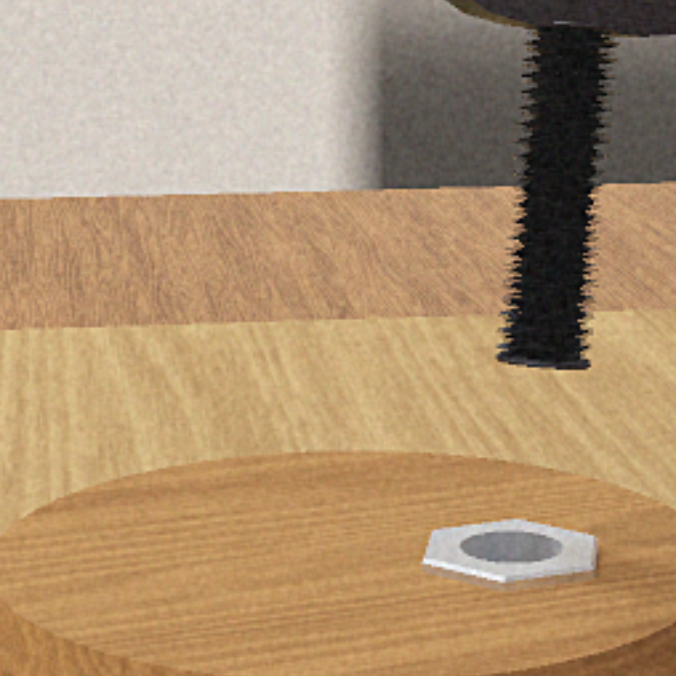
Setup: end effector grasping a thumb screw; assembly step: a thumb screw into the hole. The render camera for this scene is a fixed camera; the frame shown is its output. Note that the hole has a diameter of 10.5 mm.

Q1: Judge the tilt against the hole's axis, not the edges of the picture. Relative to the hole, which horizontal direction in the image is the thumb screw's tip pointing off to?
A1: Left
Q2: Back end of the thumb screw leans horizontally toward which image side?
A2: Right
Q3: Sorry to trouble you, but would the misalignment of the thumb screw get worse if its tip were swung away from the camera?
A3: No
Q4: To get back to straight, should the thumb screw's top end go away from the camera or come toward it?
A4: Toward
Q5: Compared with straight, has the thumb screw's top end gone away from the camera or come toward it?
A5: Away
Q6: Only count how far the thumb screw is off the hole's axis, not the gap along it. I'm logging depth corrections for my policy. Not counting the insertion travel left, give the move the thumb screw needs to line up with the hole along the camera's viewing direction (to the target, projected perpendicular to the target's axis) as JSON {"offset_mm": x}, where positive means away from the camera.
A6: {"offset_mm": -4.7}
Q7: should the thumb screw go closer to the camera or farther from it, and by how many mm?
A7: closer to the camera, 4.7 mm
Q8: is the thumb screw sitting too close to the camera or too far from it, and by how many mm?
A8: too far from the camera, 4.7 mm
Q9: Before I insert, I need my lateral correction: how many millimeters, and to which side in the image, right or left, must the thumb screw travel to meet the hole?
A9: 2.9 mm, left
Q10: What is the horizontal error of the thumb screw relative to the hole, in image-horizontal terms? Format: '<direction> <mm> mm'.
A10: right 2.9 mm
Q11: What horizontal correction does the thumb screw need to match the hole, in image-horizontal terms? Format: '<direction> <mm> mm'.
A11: left 2.9 mm
